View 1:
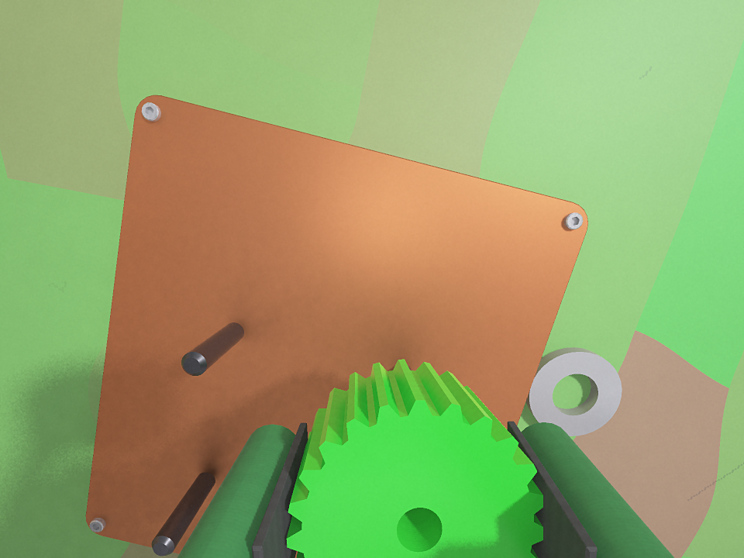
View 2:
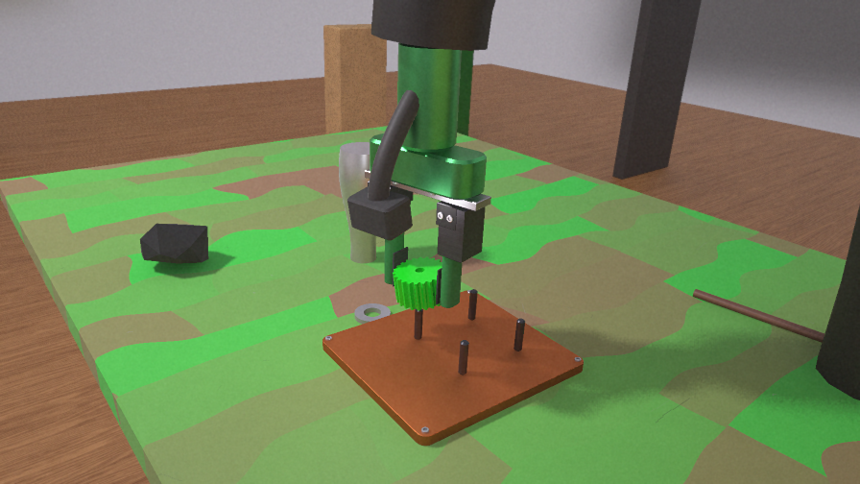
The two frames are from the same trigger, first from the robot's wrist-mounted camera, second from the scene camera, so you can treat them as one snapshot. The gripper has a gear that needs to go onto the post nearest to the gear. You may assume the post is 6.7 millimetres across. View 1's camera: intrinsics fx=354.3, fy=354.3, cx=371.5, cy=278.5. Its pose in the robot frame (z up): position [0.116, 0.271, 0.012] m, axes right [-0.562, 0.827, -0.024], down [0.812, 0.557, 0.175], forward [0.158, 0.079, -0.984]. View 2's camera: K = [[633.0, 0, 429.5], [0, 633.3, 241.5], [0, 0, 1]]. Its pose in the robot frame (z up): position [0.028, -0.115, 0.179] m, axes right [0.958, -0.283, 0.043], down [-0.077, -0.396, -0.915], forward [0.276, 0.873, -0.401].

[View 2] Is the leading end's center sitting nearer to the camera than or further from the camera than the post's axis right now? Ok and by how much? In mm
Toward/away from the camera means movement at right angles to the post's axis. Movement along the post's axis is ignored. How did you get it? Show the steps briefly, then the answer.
View 2: leading end at (422, 295), post at (419, 308)
View 1: leading end at (401, 451), post at (408, 418)
Let g be the gap along the axis, d the offset away from view 2's camera, and s the offset to the right in view 2
s ≈ 2.5 mm
In view 2 it looks 9.8 mm out along the axis: 0.87 g + 0.5 d = 9.8
In view 1 it looks -2.6 mm across the axis (right is positive): 0.51 d - 0.86 s = -2.6
Solving: g = 11.8 mm, d = -0.9 mm
Answer: nearer, 0.9 mm
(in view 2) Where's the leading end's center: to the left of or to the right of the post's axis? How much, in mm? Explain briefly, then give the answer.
Leading end at (422, 295), post at (419, 308)
Gap along the axis ≈ 11.9 mm
Pushed straight on, it lands at (422, 309)
Its miss has a component of 3.2 px to the right
Scale that way ≈ 1.26 px/mm
Offset = 3.2 / 1.26 = 2.5 mm
Answer: right, 2.5 mm
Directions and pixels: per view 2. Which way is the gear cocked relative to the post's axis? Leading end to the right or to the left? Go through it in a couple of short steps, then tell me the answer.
Leading end at (422, 295)
20 mm back along its center line: (420, 273)
If it were straight, that would be at (423, 273)
The difference has a component of 3.4 px to the left
At about 1.29 px/mm, that's 3.4 / 1.29 = 2.6 mm
Its rear end leans asin(2.6 / 20) = 7° that way, so its leading end points to the right
Answer: right
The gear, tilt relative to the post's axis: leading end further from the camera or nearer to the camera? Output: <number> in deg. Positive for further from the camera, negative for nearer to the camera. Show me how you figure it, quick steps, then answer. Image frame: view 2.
Leading end at (422, 295)
20 mm back along its center line: (420, 273)
If it were straight, that would be at (423, 273)
The difference has a component of 0.6 px nearer to the camera
At about 0.58 px/mm, that's 0.6 / 0.58 = 1.0 mm
Its rear end leans asin(1.0 / 20) = 3° that way, so its leading end points further from the camera
Answer: +3
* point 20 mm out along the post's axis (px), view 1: (416, 474)
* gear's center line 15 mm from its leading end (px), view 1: (411, 495)
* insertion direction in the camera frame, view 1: [0.02, -0.17, 0.98]
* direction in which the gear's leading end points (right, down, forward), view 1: [-0.04, -0.05, 1.00]
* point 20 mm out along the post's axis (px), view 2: (420, 286)
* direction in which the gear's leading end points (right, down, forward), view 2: [0.09, 0.89, 0.45]
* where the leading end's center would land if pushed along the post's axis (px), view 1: (398, 421)
